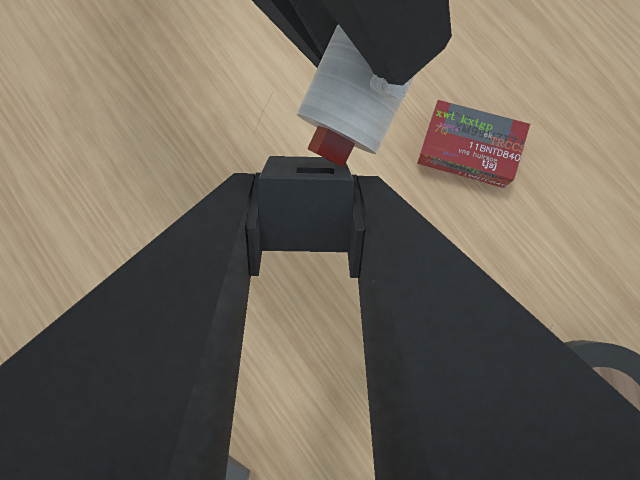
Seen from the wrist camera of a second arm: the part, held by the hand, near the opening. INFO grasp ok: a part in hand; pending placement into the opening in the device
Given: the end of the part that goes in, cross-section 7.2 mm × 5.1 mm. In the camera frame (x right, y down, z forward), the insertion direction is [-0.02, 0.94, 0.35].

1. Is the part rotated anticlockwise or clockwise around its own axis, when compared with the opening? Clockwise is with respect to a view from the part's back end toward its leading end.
anticlockwise
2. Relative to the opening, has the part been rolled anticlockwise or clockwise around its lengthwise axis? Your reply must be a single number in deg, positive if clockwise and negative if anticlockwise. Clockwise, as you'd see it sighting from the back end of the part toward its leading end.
-24
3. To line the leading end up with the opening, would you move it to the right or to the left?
left
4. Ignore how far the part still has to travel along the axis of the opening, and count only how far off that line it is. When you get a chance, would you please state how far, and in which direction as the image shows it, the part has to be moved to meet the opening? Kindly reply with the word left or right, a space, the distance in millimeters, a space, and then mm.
left 2.0 mm
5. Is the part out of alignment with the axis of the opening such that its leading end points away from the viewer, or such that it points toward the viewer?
toward
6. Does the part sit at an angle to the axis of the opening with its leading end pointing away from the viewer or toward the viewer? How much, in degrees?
toward, 11 degrees
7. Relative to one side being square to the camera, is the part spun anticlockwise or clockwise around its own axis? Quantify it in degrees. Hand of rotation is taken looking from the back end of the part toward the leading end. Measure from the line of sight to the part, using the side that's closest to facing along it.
anticlockwise, 28 degrees
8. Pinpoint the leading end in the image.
[325, 158]
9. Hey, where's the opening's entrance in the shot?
[315, 170]
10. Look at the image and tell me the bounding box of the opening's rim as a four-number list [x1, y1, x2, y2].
[296, 167, 335, 173]
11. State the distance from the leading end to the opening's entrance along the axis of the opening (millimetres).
2.7 mm
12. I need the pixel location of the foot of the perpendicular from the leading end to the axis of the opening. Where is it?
[316, 157]
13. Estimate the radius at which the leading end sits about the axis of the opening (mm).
2.0 mm
